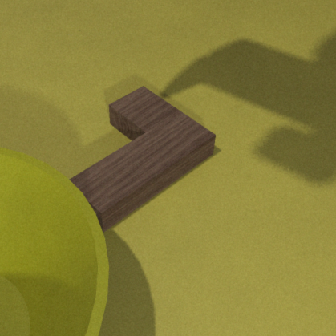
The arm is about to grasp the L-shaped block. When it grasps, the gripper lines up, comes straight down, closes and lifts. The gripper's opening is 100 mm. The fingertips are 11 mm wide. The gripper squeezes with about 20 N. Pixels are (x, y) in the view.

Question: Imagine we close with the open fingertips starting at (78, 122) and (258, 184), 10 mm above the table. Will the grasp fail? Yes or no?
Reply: No
